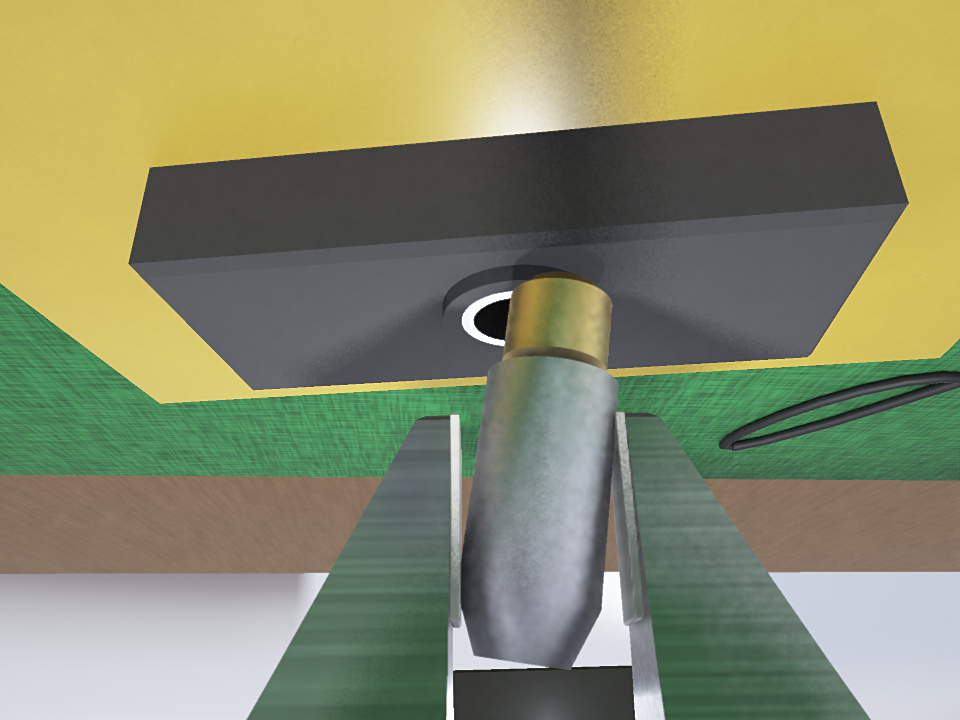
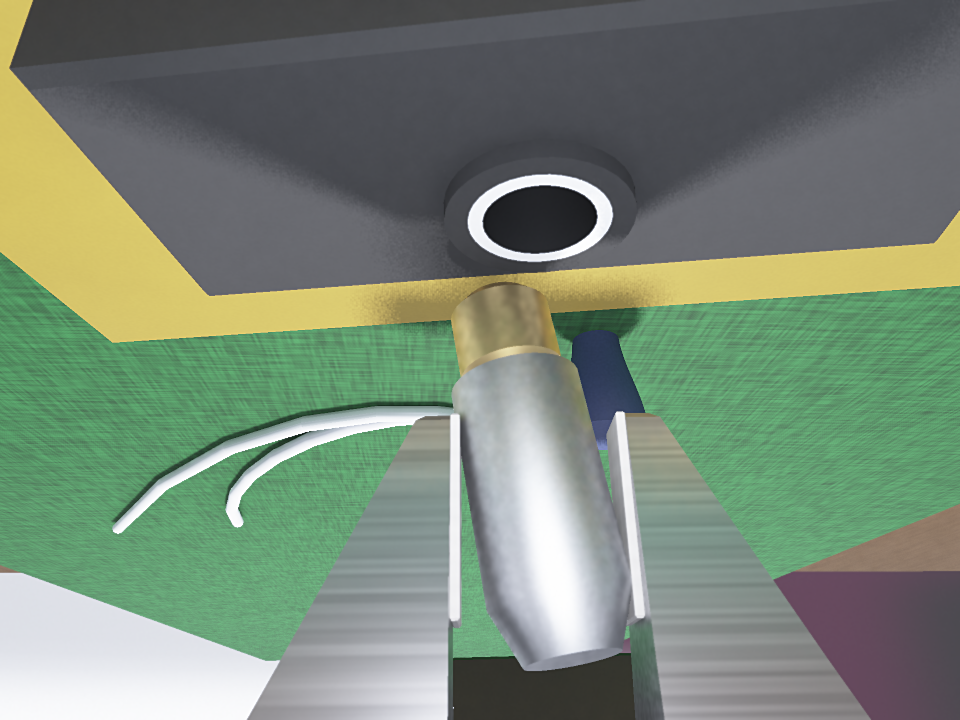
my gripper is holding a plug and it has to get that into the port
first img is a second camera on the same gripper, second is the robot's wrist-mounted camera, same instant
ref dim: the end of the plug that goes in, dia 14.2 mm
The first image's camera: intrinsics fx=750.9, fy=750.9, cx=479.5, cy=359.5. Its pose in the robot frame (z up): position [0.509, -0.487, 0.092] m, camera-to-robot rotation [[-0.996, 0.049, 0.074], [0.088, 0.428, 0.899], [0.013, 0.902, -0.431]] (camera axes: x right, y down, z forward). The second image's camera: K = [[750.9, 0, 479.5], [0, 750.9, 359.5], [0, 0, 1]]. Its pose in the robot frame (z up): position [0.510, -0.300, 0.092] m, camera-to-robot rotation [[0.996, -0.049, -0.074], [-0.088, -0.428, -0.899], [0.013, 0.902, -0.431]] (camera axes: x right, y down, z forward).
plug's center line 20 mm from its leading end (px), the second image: [523, 426]
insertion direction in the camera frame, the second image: [-0.01, -0.90, 0.43]
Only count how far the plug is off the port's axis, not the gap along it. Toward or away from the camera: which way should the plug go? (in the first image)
Away from the camera
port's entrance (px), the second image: [539, 221]
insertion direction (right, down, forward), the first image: [-0.01, -0.90, 0.43]
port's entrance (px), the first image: [519, 320]
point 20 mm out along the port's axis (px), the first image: [524, 438]
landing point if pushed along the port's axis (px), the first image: [561, 269]
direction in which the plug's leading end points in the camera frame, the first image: [0.14, -0.92, 0.36]
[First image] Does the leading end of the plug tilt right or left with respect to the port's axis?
right
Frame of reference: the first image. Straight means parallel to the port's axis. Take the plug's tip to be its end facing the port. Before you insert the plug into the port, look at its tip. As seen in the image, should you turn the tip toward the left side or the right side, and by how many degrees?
The left side, 9 degrees
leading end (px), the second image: [497, 302]
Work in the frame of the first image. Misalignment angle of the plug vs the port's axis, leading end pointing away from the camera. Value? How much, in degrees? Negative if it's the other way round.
-4
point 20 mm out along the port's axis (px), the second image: [547, 361]
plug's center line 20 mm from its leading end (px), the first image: [547, 424]
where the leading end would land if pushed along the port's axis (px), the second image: [496, 283]
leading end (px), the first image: [562, 288]
